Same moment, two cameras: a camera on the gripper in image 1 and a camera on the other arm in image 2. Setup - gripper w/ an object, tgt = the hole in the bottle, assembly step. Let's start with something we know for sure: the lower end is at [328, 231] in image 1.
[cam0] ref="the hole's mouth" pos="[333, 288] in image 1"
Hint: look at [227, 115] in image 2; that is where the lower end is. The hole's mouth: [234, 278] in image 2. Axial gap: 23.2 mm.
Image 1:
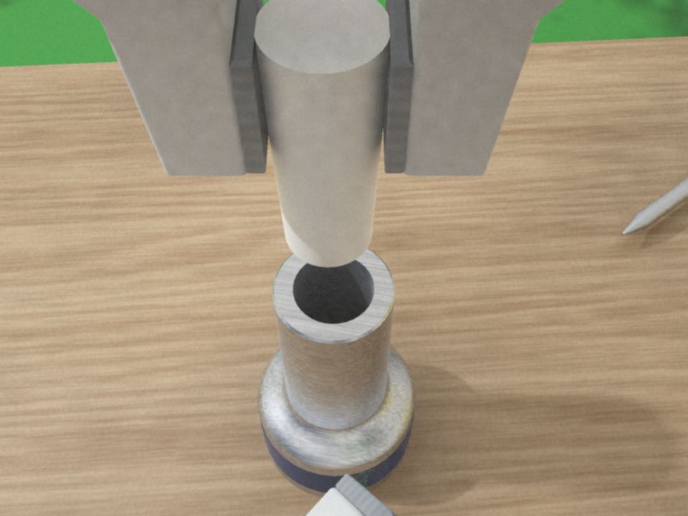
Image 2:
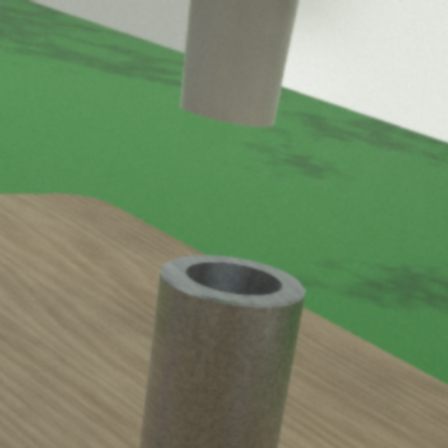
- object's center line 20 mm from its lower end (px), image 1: [325, 132]
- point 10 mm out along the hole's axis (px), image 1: [332, 255]
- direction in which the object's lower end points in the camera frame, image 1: [0.00, 0.57, 0.82]
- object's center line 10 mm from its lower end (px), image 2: [239, 37]
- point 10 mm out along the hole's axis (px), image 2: [244, 211]
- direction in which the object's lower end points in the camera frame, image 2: [-0.22, 0.91, 0.35]
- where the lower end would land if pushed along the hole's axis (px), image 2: [204, 279]
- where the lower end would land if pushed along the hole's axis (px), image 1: [331, 313]

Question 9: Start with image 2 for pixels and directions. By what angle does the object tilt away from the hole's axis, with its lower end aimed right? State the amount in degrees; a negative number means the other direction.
-1

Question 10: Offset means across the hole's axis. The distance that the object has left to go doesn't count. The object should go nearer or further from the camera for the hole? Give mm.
Further, 2.7 mm.

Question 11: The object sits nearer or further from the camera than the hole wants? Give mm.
Nearer, 2.7 mm.

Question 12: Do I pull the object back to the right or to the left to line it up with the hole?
right
